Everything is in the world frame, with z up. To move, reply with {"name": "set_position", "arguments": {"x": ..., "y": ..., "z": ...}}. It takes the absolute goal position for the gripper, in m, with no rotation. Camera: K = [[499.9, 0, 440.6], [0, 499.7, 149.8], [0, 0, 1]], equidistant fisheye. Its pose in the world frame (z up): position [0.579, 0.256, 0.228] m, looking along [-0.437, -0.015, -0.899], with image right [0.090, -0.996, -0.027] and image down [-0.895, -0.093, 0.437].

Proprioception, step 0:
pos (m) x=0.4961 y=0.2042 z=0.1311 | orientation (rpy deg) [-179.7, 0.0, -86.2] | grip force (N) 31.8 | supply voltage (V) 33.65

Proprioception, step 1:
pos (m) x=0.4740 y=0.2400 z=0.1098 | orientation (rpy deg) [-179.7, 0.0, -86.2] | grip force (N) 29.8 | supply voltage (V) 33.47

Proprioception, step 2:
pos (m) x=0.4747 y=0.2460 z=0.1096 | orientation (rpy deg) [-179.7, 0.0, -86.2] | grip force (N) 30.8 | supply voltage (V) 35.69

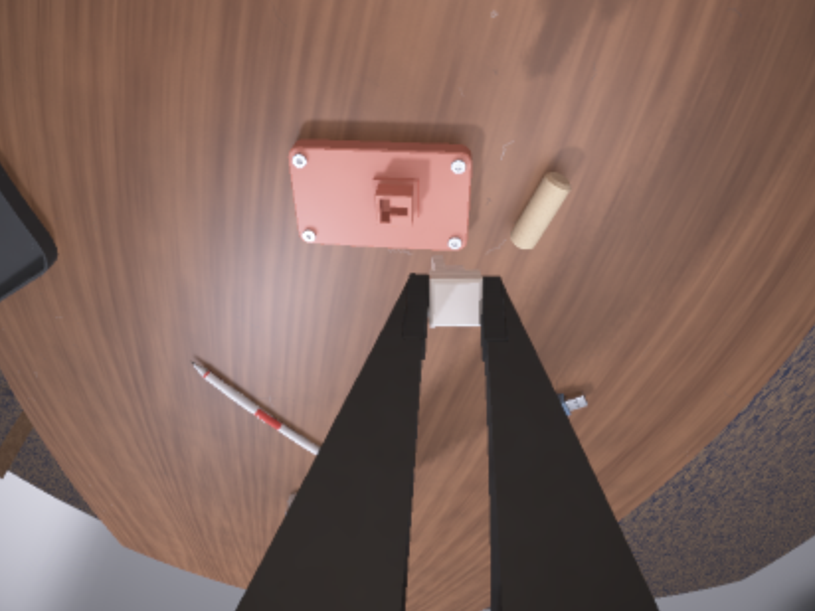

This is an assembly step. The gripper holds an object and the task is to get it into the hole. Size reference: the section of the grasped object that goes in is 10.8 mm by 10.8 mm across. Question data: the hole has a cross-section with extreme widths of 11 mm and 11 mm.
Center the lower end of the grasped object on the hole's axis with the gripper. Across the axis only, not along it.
{"name": "set_position", "arguments": {"x": 0.4758, "y": 0.2682, "z": 0.1096}}
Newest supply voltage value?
35.69 V
